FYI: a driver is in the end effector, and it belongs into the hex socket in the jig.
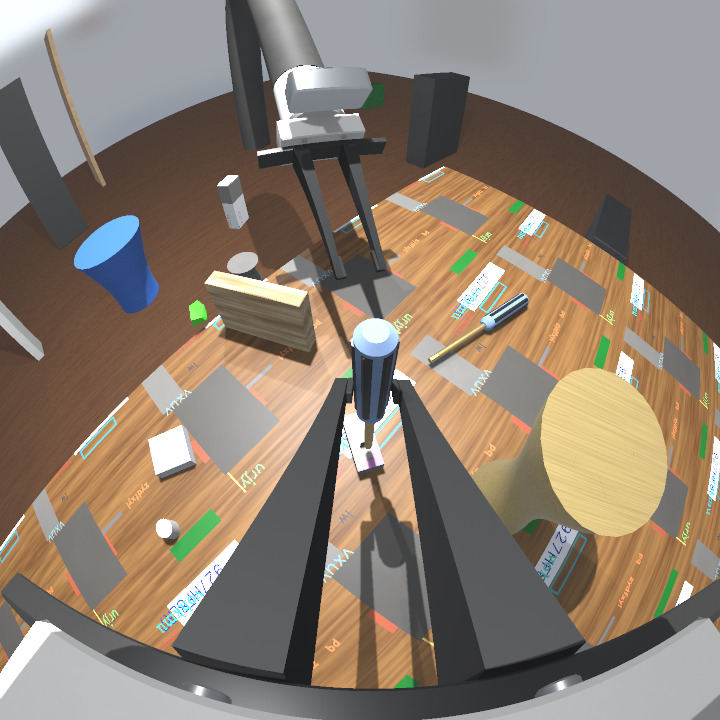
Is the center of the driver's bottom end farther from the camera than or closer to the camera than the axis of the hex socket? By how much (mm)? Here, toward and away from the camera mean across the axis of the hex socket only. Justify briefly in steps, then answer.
Leading end at (368, 445), hex socket at (364, 445)
Gap along the axis ≈ 10.2 mm
Pushed straight in, it lands at (367, 449)
Its miss has a component of 3.4 px closer to the camera
Scale that way ≈ 1.27 px/mm
Offset = 3.4 / 1.27 = 2.7 mm
Final answer: 2.7 mm closer
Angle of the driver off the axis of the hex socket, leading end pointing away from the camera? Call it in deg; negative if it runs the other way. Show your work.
If it were straight, the driver would be seen about 17° from end-on
It's seen about 14° from end-on
Its top leans 17 - 14 = 3° closer to the camera, so its leading end points farther from the camera
Final answer: 3
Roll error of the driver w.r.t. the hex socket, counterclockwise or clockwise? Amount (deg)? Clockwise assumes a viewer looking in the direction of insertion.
Hard to tell from this view: probably between 25° clockwise and 8° counterclockwise. I'd look again from closer, or from another side.
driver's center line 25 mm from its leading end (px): (368, 436)
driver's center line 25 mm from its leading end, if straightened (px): (369, 434)
